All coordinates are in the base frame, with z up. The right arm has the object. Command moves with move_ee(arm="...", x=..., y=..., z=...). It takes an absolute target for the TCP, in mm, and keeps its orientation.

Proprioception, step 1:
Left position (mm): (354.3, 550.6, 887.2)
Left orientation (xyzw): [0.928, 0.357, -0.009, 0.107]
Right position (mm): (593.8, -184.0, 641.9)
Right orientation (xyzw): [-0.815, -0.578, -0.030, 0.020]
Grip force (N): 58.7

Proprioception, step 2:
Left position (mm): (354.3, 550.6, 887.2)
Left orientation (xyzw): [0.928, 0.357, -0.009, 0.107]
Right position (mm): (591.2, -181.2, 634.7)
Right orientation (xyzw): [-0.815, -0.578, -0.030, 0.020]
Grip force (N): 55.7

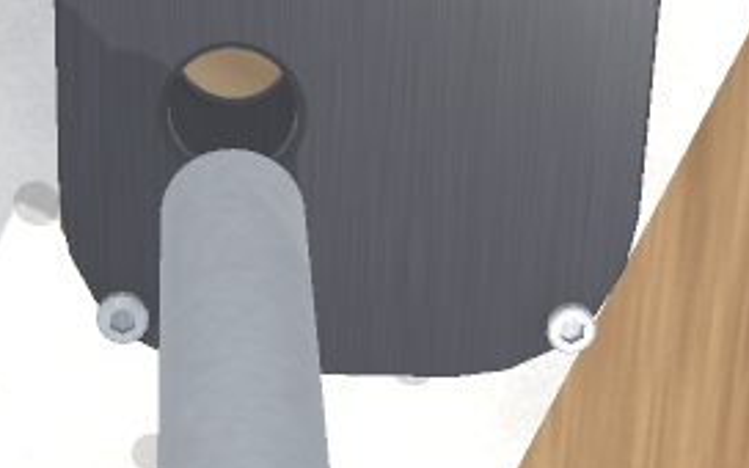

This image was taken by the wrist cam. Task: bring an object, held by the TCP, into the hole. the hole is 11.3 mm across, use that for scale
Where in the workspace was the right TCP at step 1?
(593.8, -184.0, 641.9)

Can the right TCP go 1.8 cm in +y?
move_ee(arm="right", x=591.2, y=-163.2, z=634.7)
